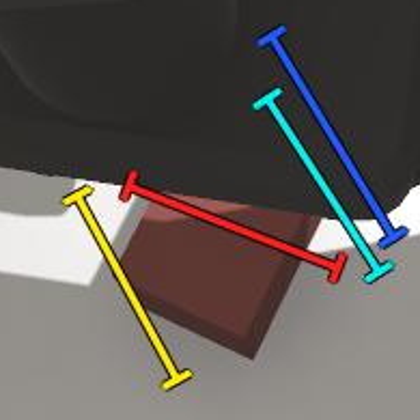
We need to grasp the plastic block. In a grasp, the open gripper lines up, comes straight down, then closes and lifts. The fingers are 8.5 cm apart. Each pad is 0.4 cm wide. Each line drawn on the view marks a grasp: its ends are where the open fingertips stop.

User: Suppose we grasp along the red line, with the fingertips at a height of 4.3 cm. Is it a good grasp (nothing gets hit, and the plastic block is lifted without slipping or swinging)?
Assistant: Yes.
